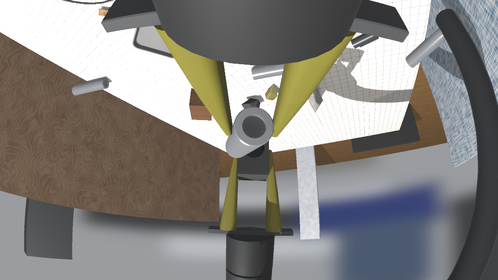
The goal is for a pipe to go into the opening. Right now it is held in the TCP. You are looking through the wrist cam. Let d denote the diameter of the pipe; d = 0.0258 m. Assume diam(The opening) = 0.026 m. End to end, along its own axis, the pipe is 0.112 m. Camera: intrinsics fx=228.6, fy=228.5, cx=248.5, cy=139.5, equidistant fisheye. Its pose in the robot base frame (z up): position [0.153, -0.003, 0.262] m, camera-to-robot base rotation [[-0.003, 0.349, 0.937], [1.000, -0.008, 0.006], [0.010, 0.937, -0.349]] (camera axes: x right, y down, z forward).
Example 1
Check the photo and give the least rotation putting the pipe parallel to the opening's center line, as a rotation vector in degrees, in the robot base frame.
[0, -13, 8]
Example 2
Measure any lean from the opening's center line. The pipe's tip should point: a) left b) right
b
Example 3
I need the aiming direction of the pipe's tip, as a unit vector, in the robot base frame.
[0.97, -0.14, -0.21]
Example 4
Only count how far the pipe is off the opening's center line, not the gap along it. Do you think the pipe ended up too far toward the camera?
Yes
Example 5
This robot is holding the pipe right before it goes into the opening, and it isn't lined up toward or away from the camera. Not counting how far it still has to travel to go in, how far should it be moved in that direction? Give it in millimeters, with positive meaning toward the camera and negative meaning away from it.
-5 mm
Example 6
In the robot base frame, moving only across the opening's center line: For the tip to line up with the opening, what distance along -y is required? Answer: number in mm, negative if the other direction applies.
-19
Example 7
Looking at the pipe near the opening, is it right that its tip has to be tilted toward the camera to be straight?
Yes
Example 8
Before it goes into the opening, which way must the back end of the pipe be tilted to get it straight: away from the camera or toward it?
The back end must be tilted 13° away from the camera.
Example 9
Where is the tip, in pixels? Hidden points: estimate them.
(237, 146)
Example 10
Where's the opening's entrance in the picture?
(253, 147)
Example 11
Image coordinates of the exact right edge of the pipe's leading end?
(248, 146)
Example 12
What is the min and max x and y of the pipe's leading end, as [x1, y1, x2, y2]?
[225, 135, 248, 158]
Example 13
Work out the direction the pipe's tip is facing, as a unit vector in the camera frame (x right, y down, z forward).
[-0.15, 0.14, 0.98]
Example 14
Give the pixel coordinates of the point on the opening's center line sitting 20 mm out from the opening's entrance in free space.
(254, 141)
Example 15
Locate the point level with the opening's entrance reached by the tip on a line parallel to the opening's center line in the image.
(237, 151)
